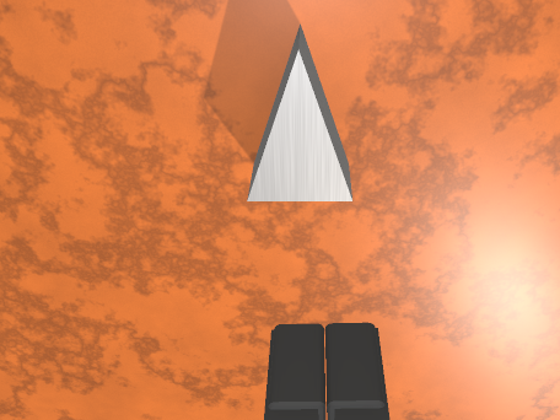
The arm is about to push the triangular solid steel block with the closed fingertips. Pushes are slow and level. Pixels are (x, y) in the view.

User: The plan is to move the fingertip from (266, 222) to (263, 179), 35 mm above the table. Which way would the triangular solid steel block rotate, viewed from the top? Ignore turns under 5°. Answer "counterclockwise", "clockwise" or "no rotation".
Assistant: clockwise
